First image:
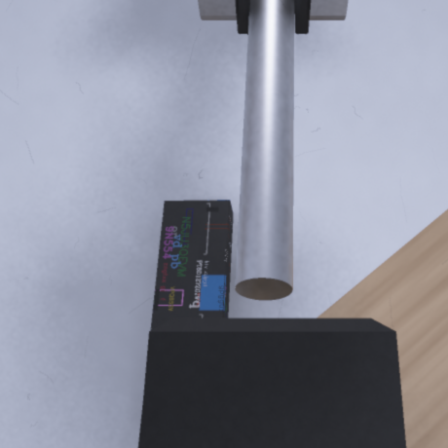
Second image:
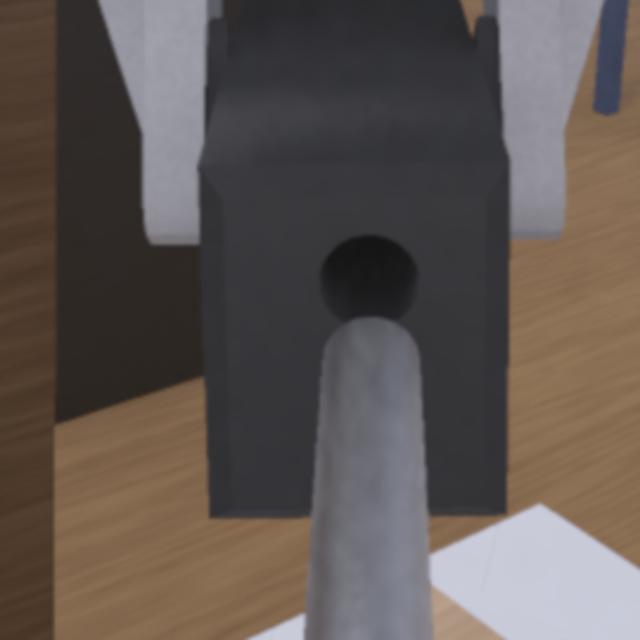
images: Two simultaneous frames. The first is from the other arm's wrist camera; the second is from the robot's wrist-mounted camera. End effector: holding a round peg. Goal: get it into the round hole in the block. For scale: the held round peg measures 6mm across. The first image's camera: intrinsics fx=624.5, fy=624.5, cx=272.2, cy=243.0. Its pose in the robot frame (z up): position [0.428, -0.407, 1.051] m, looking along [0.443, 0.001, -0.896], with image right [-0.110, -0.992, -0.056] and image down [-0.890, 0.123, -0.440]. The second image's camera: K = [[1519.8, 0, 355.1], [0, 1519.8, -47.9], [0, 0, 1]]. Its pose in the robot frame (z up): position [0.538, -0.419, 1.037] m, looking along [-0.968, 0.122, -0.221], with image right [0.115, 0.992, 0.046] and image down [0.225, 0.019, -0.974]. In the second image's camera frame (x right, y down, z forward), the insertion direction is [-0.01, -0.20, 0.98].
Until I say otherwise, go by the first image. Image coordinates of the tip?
(263, 289)
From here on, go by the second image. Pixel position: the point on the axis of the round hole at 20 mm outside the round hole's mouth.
(374, 440)
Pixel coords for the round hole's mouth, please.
(369, 281)
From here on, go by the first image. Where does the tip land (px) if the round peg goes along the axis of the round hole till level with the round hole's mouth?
(263, 344)
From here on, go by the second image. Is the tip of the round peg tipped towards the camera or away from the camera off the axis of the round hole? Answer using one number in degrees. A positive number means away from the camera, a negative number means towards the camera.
-2
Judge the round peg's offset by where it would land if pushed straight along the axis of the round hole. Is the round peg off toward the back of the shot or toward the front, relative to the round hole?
Toward the back
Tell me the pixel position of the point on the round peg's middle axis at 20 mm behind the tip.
(369, 565)
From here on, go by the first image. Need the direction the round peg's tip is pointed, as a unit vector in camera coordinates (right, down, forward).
[-0.02, 0.89, -0.46]
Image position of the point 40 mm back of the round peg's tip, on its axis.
(271, 11)
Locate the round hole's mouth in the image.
(263, 336)
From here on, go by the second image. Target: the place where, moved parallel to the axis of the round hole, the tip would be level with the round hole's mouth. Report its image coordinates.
(369, 319)
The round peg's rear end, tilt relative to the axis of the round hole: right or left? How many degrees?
left, 1 deg
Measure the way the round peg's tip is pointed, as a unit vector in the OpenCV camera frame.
[0.01, -0.24, 0.97]
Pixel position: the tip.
(371, 361)
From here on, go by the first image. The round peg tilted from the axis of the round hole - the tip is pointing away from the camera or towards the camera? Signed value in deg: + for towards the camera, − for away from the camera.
+2
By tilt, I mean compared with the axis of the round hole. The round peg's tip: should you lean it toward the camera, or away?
away
